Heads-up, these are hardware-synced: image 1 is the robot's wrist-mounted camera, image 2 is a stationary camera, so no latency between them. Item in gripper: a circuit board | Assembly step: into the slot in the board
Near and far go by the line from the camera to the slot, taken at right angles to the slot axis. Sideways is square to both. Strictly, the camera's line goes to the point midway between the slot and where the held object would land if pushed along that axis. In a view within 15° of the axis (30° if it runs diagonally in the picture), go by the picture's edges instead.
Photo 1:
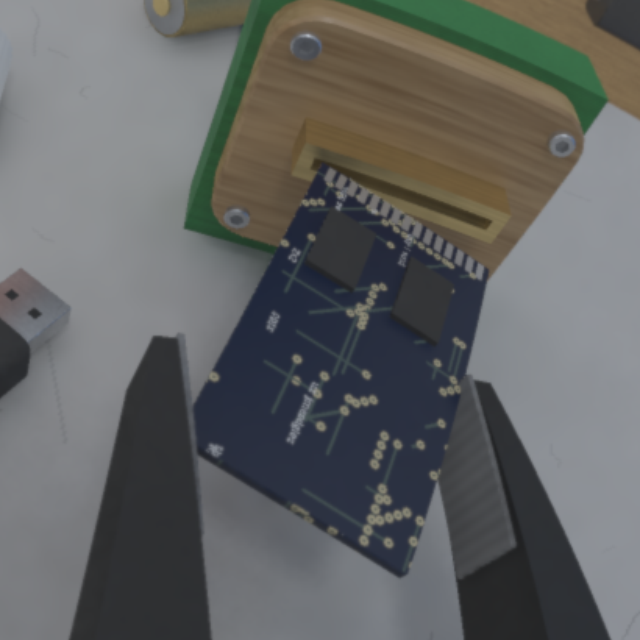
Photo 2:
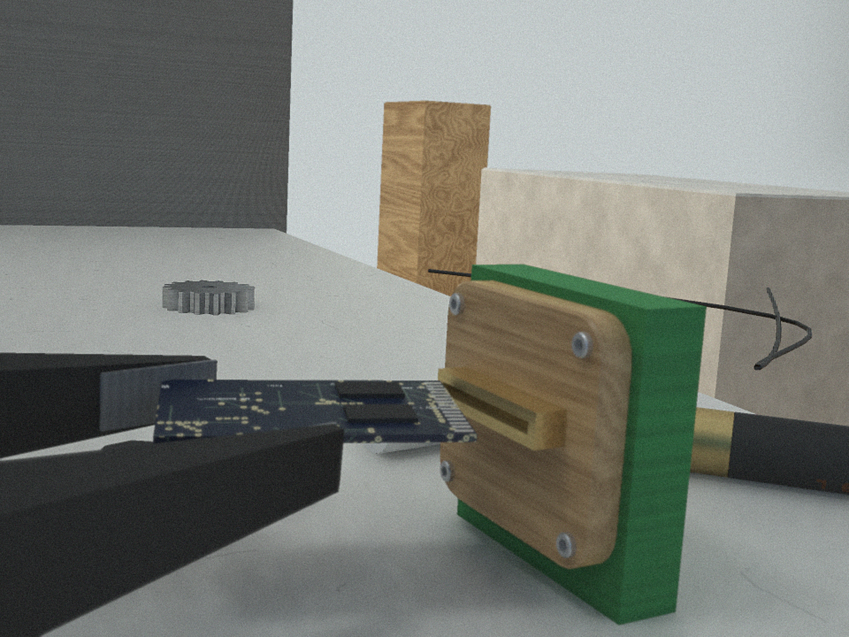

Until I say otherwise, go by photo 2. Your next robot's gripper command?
Tilt the circuit board's rear end 5.0° down in the image and 15.9° toward the camera, pivoting on its tip. Twist it 4.2° counterclockwise, as seen from its rear end. Then push it straight in.
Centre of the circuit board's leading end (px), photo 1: [406, 217]
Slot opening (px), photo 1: [404, 194]
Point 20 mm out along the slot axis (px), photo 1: [412, 284]
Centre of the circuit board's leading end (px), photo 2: [457, 408]
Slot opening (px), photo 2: [482, 406]
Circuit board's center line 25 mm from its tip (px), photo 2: [331, 409]
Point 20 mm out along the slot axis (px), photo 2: [393, 414]
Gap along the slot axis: 5.7 mm
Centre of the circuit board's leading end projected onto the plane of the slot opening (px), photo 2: [481, 406]
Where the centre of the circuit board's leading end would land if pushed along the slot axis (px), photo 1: [403, 194]
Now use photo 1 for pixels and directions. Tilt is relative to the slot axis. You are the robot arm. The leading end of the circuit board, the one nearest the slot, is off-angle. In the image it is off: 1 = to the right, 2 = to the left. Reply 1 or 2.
1
